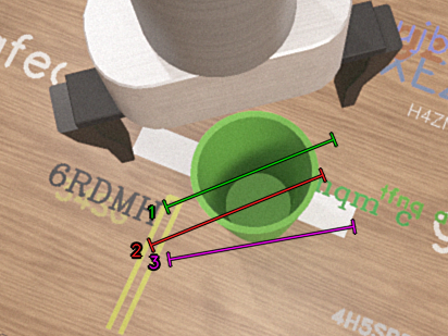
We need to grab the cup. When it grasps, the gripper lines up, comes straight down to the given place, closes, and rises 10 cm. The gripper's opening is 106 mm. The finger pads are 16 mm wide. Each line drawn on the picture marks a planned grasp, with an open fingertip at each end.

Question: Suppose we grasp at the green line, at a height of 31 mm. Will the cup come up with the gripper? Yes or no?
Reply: Yes
